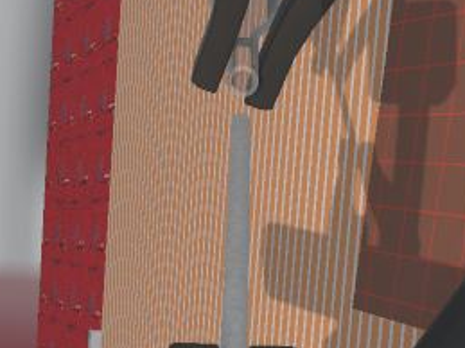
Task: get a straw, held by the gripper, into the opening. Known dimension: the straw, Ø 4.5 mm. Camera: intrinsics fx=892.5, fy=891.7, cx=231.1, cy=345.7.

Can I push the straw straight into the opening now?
Yes. It's lined up and straight, so push it straight in.

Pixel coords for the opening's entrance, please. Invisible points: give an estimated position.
(242, 81)

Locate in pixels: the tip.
(241, 121)

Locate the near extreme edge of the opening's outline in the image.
(242, 70)

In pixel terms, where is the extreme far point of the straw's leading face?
(240, 130)

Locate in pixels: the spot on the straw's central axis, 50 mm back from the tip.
(237, 235)

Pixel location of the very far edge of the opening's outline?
(242, 92)

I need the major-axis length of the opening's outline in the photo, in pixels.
22 px

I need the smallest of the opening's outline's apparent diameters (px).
21 px

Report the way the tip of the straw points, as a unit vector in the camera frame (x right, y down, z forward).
[0.02, -0.63, 0.78]

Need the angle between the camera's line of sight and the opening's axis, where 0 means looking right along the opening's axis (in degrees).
23 degrees

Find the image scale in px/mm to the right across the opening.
3.9

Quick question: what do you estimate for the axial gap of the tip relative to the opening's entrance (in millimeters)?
23.5 mm

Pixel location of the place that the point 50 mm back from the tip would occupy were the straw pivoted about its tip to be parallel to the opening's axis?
(237, 235)

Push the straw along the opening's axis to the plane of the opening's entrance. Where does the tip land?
(242, 81)

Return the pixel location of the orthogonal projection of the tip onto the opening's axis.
(241, 121)
